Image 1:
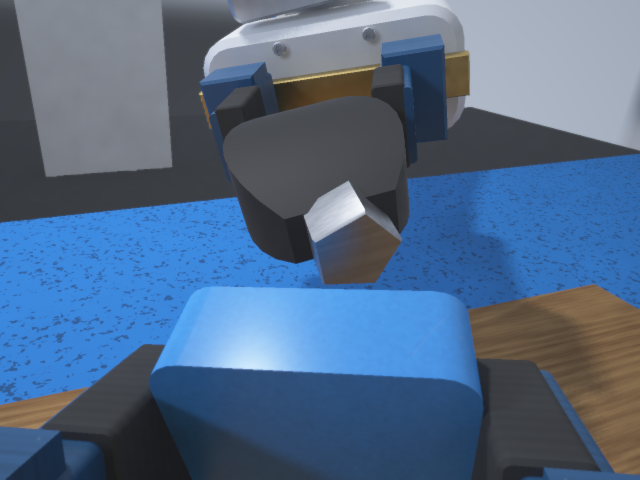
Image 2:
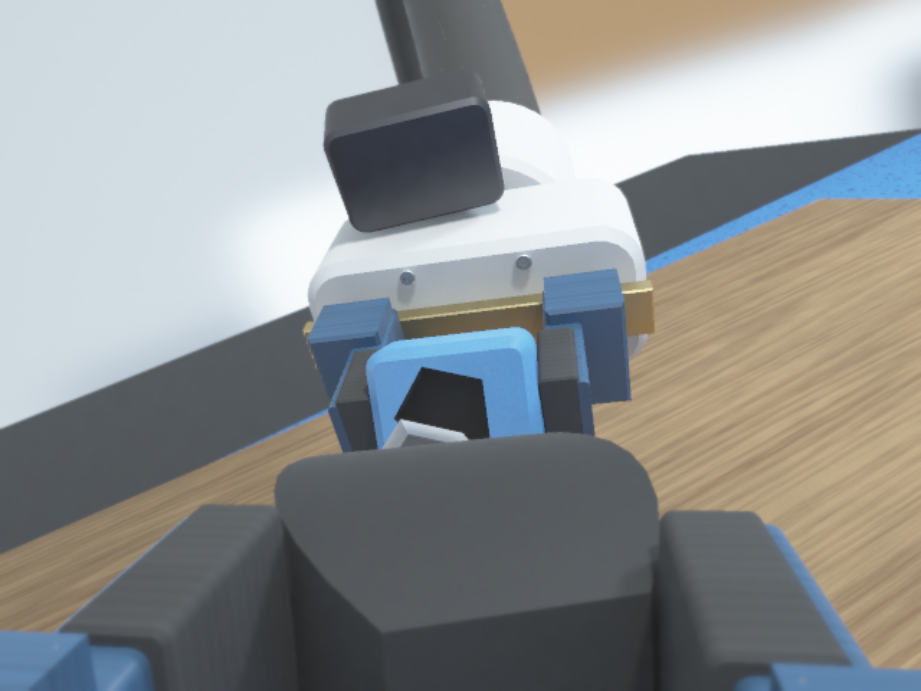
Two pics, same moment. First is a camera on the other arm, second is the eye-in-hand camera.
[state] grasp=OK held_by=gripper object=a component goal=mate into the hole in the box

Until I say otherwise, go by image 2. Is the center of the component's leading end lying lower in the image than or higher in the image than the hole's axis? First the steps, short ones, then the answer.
Tip at [419, 467], hole at [444, 413]
Gap along the axis ≈ 29.0 mm
Pushed straight in, it lands at [446, 425]
Its miss has a component of 11.8 px toward the bottom of the picture
Scale that way ≈ 4.28 px/mm
Offset = 11.8 / 4.28 = 2.8 mm
Answer: lower
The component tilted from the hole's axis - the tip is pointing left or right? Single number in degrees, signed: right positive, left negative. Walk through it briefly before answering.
Tip at [419, 467]
50 mm back along its center line: [477, 584]
If it were straight, that would be at [331, 609]
The difference has a component of 141.6 px right
At about 8.44 px/mm, that's 141.6 / 8.44 = 16.8 mm
Its tail end leans asin(16.8 / 50) = 20° that way, so its tip points left
Answer: -20
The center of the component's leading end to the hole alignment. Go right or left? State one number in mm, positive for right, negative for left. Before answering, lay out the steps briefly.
Tip at [419, 467], hole at [444, 413]
Gap along the axis ≈ 29.0 mm
Pushed straight in, it lands at [446, 425]
Its miss has a component of 1.8 px right
Scale that way ≈ 4.35 px/mm
Offset = 1.8 / 4.35 = 0.4 mm
Answer: -0.4
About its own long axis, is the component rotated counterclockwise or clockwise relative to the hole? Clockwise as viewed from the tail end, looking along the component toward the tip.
clockwise
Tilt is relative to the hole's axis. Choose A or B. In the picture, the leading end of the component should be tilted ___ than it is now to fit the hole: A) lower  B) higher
B
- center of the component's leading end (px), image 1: [356, 254]
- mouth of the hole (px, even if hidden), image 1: [343, 355]
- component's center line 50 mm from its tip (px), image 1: [309, 152]
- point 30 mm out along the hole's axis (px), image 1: [356, 240]
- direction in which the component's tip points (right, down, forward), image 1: [0.21, 0.56, -0.80]
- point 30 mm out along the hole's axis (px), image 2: [416, 454]
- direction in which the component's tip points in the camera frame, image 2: [-0.19, -0.09, 0.98]
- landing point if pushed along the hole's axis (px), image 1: [344, 366]
